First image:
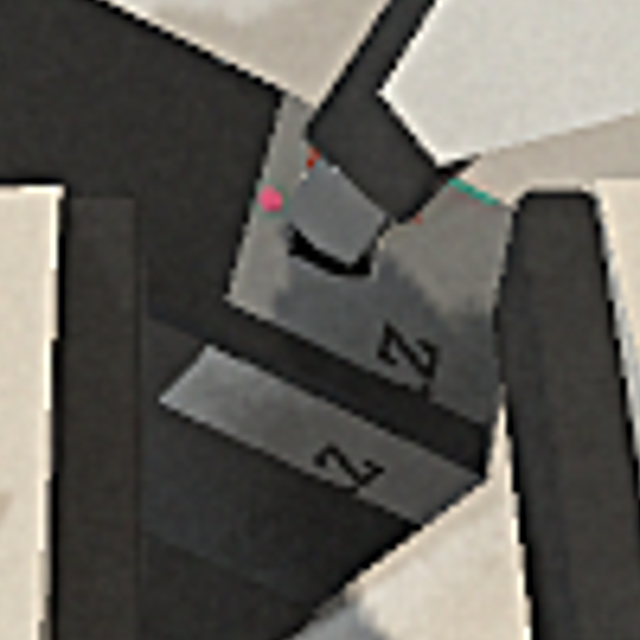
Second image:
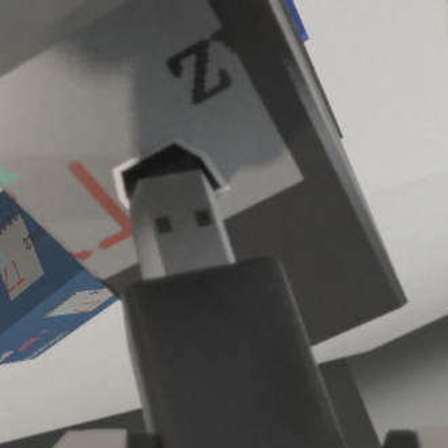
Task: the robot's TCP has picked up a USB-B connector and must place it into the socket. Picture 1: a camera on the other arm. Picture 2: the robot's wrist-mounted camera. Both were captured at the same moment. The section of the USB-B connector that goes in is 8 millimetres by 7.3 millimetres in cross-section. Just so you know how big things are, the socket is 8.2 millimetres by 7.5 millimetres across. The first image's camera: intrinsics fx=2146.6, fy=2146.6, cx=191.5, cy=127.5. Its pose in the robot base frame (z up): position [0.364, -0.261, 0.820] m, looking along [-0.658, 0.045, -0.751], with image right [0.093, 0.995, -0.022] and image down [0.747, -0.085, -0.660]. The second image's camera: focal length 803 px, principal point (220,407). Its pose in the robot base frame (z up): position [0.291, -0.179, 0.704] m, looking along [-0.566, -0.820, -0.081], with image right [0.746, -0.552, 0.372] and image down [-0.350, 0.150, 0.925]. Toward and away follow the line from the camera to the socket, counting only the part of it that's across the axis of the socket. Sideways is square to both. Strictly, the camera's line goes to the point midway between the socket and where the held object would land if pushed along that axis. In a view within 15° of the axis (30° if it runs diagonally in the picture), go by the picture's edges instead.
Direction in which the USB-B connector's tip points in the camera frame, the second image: [-0.25, -0.87, 0.42]
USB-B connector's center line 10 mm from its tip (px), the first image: (384,154)

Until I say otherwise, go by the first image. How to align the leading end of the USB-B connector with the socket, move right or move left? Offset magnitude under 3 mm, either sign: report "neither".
neither

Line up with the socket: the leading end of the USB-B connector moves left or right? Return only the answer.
Right

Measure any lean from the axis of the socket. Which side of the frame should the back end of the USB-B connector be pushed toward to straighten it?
Right

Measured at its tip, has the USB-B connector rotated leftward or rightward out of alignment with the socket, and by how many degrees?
Rightward, 5°
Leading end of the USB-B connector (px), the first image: (337,219)
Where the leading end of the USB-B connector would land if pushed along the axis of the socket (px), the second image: (167,188)
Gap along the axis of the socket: 1.5 mm
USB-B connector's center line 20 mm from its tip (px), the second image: (222,381)
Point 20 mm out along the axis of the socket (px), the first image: (456,112)
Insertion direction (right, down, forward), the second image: [-0.20, -0.84, 0.51]
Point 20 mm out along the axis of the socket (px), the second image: (207,352)
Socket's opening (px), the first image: (336,234)

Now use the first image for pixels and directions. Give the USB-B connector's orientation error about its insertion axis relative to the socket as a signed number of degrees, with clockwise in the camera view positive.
26°

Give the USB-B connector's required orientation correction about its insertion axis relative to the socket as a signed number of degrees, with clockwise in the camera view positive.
-26°
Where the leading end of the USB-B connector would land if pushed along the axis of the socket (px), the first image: (329,228)
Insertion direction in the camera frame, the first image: [-0.42, 0.52, 0.75]
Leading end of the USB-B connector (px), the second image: (170,199)
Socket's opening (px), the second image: (166,182)
